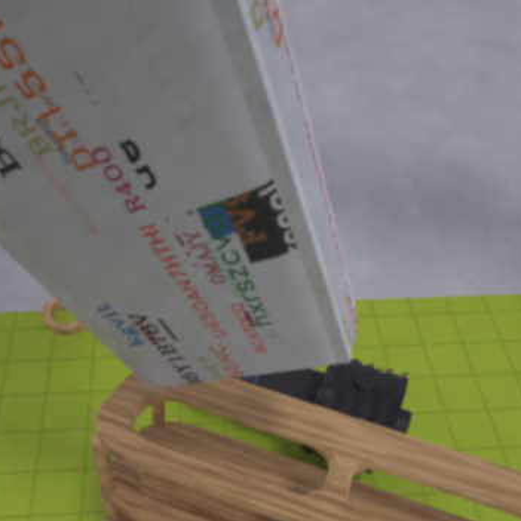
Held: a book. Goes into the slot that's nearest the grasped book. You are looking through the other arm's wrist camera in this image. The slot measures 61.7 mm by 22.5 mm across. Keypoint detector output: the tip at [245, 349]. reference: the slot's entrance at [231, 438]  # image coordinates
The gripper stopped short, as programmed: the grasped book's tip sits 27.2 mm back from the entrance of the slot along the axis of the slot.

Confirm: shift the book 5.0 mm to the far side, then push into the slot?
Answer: No. That move goes the wrong way. Swing the book's back end 29° right and 22° to the far side, pivoting on its tip. Roll it 8° clockwise, as seen from its back end. Shift the book 5.0 mm to the near side. Then push it straight in.

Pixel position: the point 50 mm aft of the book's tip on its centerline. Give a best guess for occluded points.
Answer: [128, 162]

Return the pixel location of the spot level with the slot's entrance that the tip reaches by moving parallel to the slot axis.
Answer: [233, 427]

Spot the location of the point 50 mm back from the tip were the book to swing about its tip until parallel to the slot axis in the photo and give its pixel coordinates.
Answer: [284, 95]
